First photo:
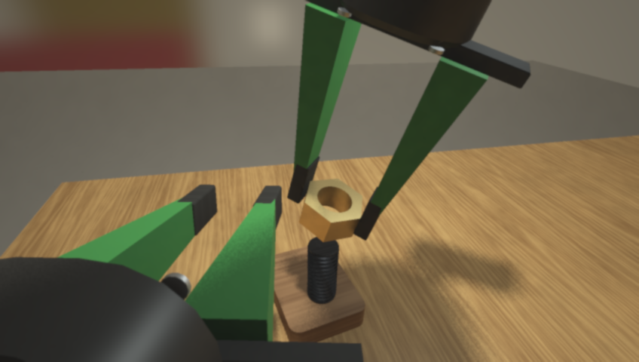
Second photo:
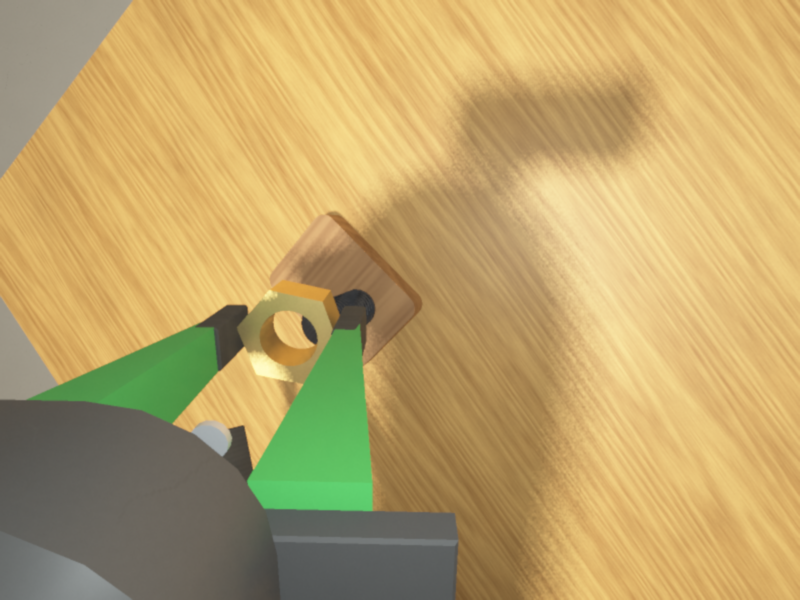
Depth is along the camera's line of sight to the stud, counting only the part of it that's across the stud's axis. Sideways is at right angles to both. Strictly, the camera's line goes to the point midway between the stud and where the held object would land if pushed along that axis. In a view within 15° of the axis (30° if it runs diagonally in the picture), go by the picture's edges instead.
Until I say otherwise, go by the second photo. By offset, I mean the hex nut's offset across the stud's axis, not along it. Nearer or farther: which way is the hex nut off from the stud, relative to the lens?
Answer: Nearer
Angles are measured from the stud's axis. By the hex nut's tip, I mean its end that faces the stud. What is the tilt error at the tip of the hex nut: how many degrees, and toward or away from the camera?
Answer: 12° away from the camera
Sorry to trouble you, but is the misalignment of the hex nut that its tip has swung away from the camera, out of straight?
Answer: Yes
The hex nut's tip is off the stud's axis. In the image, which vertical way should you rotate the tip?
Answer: Down
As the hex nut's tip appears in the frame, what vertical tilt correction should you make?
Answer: Tip tilted down
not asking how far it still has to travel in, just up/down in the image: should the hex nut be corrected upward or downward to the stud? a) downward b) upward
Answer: a
